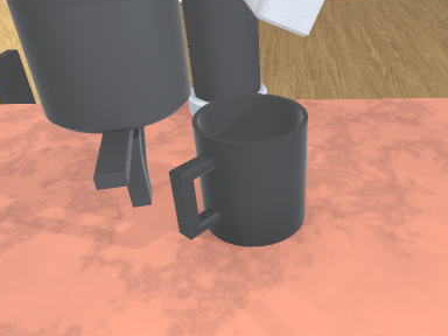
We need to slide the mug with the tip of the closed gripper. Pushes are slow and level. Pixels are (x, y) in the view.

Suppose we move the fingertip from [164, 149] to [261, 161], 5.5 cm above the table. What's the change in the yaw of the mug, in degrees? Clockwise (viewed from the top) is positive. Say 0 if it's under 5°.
-21
